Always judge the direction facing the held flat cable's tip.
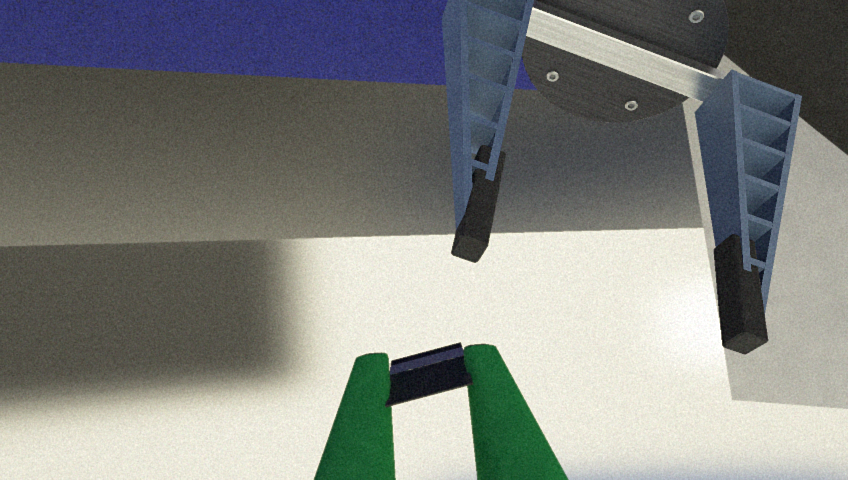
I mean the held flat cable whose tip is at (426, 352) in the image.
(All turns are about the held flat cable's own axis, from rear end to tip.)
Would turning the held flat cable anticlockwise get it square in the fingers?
yes

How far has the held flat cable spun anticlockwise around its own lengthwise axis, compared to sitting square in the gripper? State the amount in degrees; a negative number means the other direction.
-10.3
